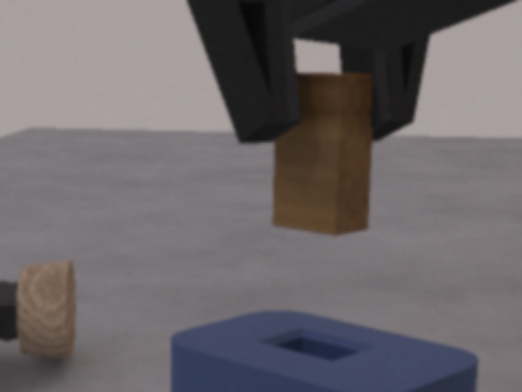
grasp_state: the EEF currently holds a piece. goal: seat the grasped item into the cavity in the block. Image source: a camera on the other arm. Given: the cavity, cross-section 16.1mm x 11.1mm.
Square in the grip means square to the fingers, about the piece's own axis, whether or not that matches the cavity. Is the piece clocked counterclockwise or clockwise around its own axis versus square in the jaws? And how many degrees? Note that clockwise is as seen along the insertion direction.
counterclockwise, 30°
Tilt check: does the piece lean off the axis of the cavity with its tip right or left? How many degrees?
0°
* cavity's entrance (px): (316, 343)
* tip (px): (319, 228)
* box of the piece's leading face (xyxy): [272, 220, 368, 236]
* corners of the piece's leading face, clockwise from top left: (272, 226), (306, 220), (368, 230), (335, 236)
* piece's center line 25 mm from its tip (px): (324, 91)
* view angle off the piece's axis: 81°
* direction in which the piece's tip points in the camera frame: [-0.02, 0.97, 0.24]
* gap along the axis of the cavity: 22.5 mm
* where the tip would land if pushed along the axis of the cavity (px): (316, 343)
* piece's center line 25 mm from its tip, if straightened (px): (324, 91)
